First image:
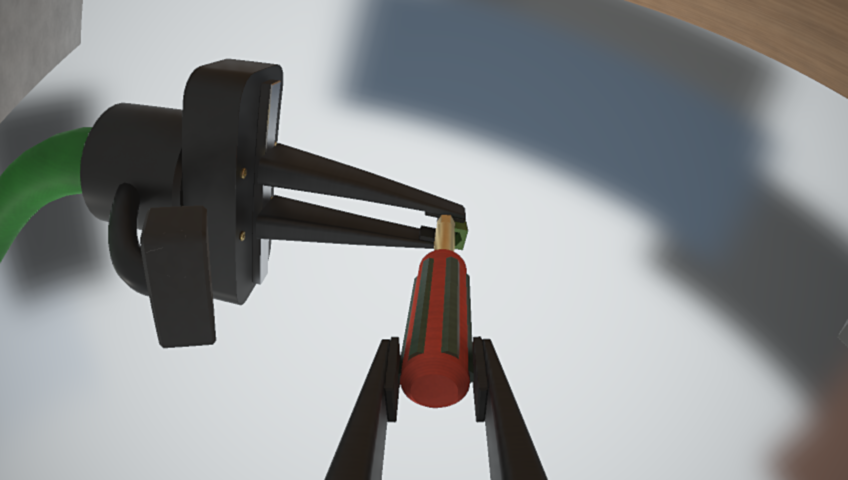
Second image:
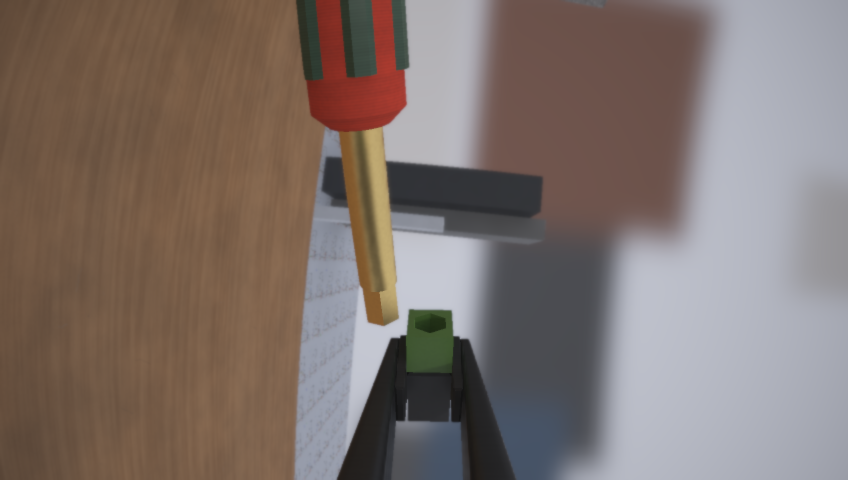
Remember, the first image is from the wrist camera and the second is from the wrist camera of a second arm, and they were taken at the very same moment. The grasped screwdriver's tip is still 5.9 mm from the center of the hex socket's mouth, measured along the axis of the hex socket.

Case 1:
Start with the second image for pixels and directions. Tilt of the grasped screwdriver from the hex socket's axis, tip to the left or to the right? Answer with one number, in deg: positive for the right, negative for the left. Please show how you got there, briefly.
Tip at (382, 316)
50 mm back along its center line: (357, 98)
If it were straight, that would be at (376, 94)
The difference has a component of 17.0 px to the left
At about 5.29 px/mm, that's 17.0 / 5.29 = 3.2 mm
Its rear end leans asin(3.2 / 50) = 4° that way, so its tip points to the right
=> 4
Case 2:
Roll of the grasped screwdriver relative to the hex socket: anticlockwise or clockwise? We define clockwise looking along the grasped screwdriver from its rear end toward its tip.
anticlockwise
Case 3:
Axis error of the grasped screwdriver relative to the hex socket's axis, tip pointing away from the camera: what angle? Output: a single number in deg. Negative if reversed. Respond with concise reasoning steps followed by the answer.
If it were straight, the grasped screwdriver would be seen about 57° from end-on
It's seen about 52° from end-on
Its rear end leans 57 - 52 = 5° nearer to the camera, so its tip points further from the camera
=> 5
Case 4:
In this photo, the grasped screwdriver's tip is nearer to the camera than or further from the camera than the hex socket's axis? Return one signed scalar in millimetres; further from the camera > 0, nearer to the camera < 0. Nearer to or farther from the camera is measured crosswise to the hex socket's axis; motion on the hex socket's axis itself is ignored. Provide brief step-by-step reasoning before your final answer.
The second image: tip at (382, 316), hex socket at (430, 322)
The first image: tip at (445, 222), hex socket at (453, 238)
Let g be the gap along the axis, d the offset away from the second image's camera, and s the offset to the right in the second image
s ≈ -11.4 mm
In the second image it looks 1.2 mm out along the axis: 0.83 g + 0.56 d + 0.03 s = 1.2
In the first image it looks -2.5 mm across the axis (right is positive): 0.96 d - 0.29 s = -2.5
Solving: g = 5.9 mm, d = -6.0 mm
=> -6.0
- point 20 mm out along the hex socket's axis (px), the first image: (456, 259)
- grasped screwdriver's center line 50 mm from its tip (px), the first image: (442, 273)
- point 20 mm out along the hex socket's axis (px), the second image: (431, 250)
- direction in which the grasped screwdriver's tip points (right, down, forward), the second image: [0.05, 0.88, 0.48]
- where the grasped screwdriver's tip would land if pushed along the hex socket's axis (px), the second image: (383, 337)
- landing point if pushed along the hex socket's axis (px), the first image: (445, 216)
